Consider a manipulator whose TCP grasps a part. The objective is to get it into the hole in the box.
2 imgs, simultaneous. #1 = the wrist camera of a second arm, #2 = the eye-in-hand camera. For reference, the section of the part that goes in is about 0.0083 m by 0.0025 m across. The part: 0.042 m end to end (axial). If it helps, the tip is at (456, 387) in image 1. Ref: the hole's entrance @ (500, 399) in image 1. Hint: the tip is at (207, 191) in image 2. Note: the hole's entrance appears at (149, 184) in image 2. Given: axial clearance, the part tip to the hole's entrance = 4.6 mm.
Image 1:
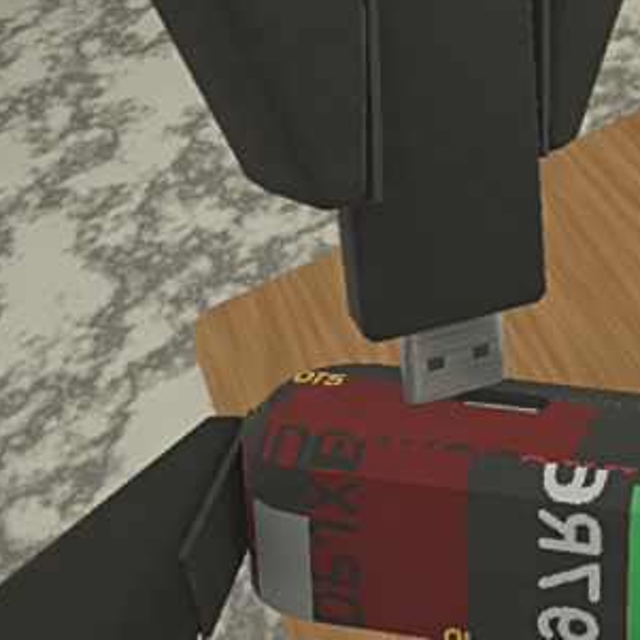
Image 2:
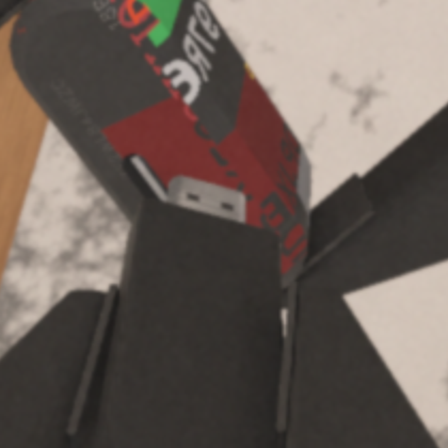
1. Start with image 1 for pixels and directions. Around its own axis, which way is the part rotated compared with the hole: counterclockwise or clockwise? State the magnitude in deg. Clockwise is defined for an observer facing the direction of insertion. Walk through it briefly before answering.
Across its tip, its midline runs from (405, 402) to (504, 374)
Matched to the hole, that would run from (407, 383) to (505, 391)
So it's rolled about 40° counterclockwise
Final answer: counterclockwise, 40°
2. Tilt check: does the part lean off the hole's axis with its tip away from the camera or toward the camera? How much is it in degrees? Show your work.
If it were straight, the part would be seen about 63° from end-on
It's seen about 60° from end-on
Its back end leans 63 - 60 = 3° toward the camera, so its tip points away from the camera
Final answer: away, 3°
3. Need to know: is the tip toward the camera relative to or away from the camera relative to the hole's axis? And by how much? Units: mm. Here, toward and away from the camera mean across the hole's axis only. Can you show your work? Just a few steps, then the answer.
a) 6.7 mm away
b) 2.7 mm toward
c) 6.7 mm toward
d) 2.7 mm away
Image 1: tip at (456, 387), hole at (500, 399)
Image 2: tip at (207, 191), hole at (149, 184)
Let g be the gap along the axis, d the offset away from image 1's camera, and s the offset to the right in image 1
s ≈ -3.6 mm
In image 1 it looks 1.0 mm out along the axis: 0.89 g + 0.46 d + 0.01 s = 1.0
In image 2 it looks 6.1 mm across the axis (right is positive): -0.42 d - 0.91 s = 6.1
Solving: g = 4.6 mm, d = -6.7 mm
Final answer: c
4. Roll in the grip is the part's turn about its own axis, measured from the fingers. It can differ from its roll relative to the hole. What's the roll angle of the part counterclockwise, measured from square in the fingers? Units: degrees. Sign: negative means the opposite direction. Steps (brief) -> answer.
Across its tip, its midline runs from (405, 402) to (504, 374)
Square in the fingers, that would run from (416, 410) to (493, 366)
So it's rolled about 23° clockwise
Final answer: -23
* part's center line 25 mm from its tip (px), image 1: (431, 86)
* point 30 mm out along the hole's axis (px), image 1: (499, 59)
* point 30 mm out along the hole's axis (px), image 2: (90, 393)
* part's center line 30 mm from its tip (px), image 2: (193, 412)
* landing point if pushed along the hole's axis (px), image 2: (212, 166)
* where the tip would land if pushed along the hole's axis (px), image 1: (457, 439)
